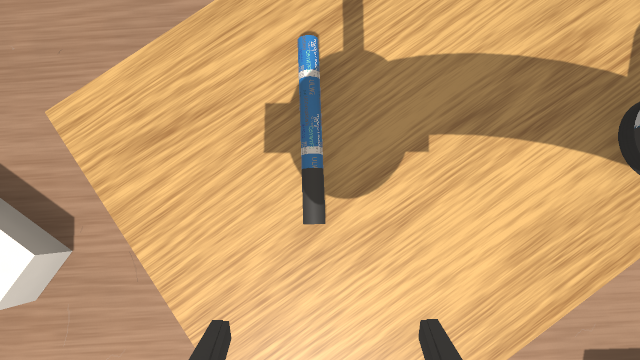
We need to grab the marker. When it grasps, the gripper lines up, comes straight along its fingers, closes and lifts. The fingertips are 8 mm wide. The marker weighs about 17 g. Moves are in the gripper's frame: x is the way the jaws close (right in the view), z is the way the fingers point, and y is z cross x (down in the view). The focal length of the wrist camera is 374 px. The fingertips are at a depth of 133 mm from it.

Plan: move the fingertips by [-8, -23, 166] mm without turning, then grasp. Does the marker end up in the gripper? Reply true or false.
true

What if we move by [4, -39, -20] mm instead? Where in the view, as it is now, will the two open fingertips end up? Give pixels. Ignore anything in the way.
[213, 276] and [465, 274]

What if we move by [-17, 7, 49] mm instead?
[220, 262] and [358, 261]

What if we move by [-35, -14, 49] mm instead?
[174, 224] and [319, 223]

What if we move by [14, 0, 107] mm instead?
[291, 196] and [399, 196]

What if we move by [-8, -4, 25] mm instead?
[223, 274] and [386, 273]
